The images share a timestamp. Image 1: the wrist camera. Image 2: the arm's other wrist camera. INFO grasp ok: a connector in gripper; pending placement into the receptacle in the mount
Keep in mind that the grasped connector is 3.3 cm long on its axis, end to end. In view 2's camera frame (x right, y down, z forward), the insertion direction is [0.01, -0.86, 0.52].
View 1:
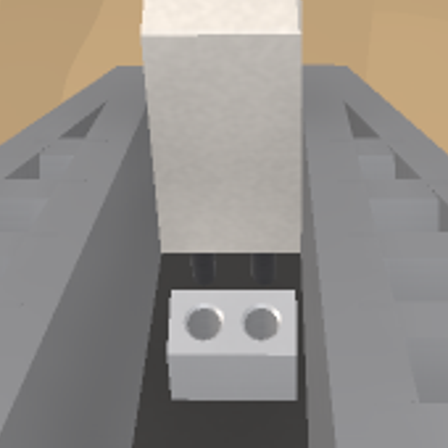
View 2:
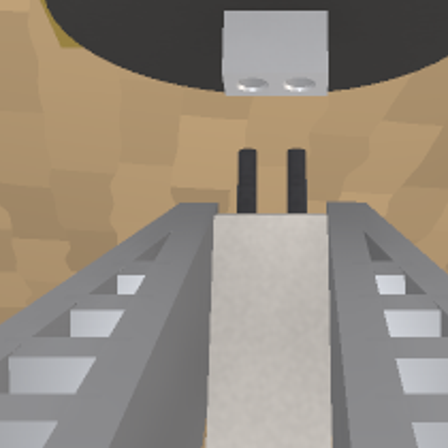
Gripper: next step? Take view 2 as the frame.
It's lined up and straight, so push it straight in.
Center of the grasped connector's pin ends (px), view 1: (234, 274)
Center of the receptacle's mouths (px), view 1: (232, 321)
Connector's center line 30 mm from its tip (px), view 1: (223, 32)
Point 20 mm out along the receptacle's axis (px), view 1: (226, 181)
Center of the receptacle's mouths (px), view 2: (275, 84)
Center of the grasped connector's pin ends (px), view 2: (272, 151)
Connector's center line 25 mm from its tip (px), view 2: (270, 410)
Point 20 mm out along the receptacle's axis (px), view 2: (274, 272)
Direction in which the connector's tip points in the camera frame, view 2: [0.00, -0.86, 0.51]
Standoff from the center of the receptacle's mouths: 7.7 mm
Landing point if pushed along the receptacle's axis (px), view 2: (272, 83)
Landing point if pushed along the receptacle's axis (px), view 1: (236, 324)
